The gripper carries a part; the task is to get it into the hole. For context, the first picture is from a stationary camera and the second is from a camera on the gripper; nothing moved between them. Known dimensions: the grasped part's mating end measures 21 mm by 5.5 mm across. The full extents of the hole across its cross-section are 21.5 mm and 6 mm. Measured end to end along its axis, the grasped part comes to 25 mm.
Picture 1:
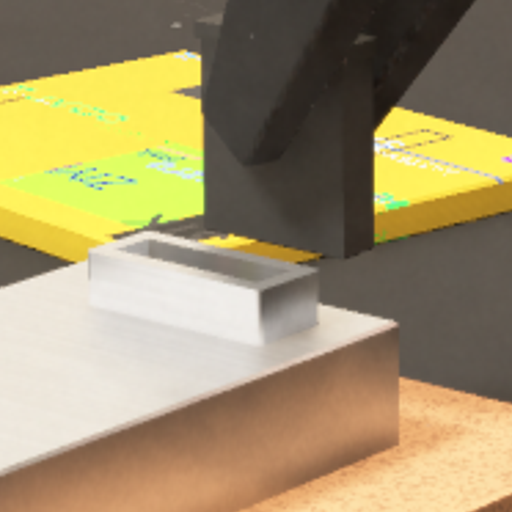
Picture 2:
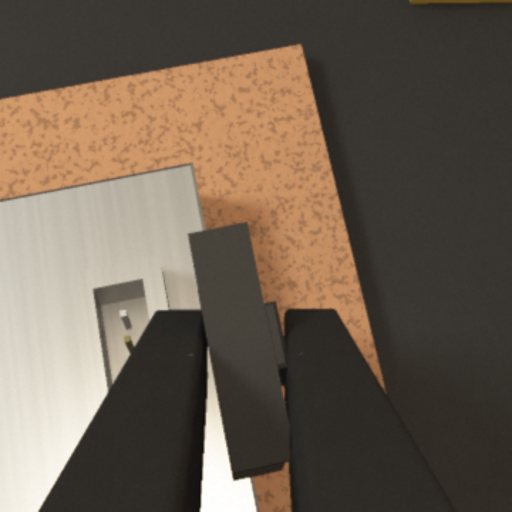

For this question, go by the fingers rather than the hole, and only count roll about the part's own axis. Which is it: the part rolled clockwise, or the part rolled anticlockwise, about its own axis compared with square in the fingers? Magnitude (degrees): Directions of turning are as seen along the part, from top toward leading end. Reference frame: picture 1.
anticlockwise, 11 deg
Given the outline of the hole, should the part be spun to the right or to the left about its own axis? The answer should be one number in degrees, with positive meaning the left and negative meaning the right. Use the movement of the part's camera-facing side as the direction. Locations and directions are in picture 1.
0
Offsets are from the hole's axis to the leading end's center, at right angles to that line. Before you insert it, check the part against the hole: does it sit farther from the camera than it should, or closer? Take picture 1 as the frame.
Farther
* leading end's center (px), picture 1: [288, 240]
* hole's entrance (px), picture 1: [201, 260]
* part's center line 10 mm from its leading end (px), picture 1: [287, 156]
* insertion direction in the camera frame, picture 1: [0.02, 0.96, 0.28]
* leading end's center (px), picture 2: [238, 379]
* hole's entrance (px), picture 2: [132, 375]
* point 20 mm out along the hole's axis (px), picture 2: [116, 346]
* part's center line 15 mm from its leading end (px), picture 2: [239, 358]
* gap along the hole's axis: 0.2 mm
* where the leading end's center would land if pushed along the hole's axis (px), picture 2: [238, 379]
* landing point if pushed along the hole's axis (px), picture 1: [288, 241]
